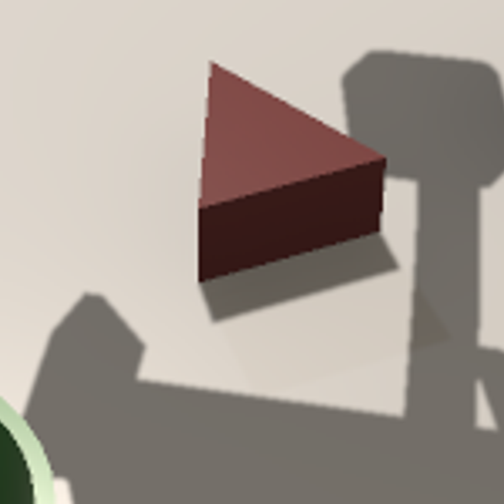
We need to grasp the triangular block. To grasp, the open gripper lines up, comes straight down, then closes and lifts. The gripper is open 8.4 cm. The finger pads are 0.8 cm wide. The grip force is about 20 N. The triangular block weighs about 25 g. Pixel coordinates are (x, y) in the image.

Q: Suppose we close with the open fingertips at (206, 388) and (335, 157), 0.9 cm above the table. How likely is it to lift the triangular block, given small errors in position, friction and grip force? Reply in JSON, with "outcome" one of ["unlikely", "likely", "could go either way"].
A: {"outcome": "could go either way"}
